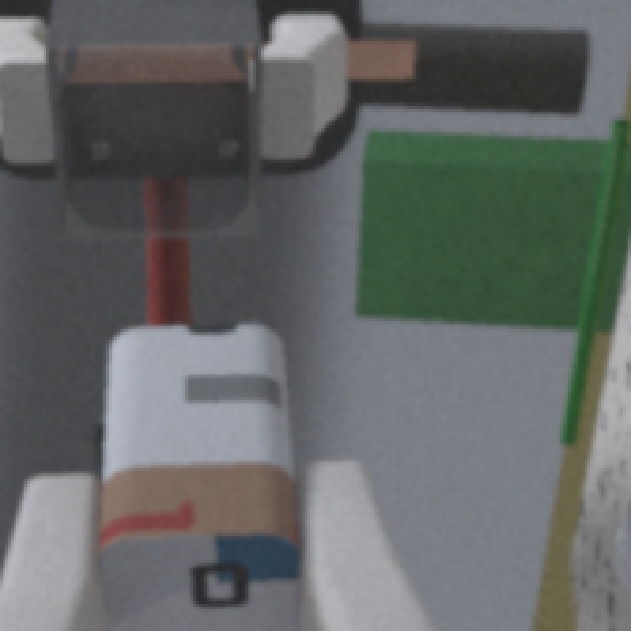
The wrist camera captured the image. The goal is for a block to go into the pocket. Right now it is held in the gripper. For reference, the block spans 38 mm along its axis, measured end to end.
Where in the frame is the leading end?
(198,388)
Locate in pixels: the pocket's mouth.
(157,148)
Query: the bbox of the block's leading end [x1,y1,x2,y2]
[106, 322, 283, 448]
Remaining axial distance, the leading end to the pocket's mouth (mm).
42.6 mm
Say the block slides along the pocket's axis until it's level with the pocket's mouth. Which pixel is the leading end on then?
(191,236)
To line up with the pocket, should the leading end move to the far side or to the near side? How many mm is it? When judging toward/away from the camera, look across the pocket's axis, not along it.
near side, 16.3 mm
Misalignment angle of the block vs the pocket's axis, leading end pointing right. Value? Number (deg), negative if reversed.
1
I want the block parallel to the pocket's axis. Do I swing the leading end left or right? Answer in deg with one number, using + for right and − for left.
-1
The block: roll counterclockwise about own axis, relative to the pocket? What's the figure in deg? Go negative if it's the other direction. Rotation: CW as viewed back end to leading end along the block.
1
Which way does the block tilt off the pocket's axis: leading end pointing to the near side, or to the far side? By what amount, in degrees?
near side, 6 degrees
